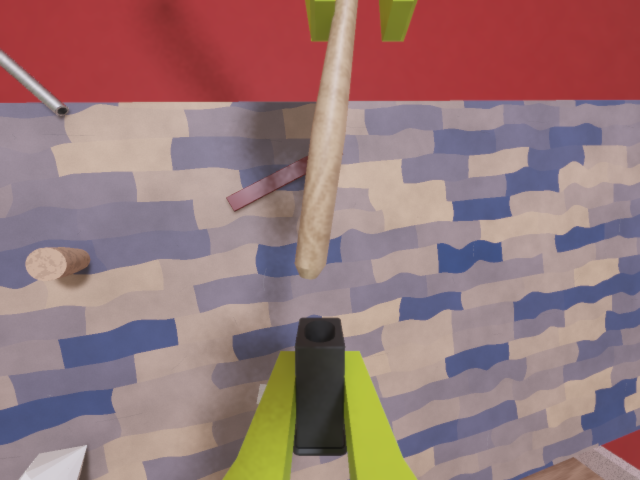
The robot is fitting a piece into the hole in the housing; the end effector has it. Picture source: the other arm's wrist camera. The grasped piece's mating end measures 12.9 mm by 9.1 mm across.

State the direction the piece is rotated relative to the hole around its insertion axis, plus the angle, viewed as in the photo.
clockwise, 17°
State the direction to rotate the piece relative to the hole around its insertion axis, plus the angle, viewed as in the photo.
counterclockwise, 17°
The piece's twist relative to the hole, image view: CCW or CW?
CW
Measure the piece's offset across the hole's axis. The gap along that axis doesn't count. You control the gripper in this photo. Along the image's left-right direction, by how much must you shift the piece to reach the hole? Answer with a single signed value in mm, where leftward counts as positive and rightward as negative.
-4 mm
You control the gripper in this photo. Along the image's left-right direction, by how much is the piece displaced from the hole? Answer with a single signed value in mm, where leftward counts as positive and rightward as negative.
+4 mm
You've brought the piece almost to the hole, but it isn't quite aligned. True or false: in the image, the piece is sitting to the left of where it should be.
True
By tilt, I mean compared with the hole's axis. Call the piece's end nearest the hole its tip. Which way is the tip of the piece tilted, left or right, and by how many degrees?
Left, 8 degrees
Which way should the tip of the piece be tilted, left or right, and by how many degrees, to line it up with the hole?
Right, 8 degrees
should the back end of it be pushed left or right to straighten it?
left
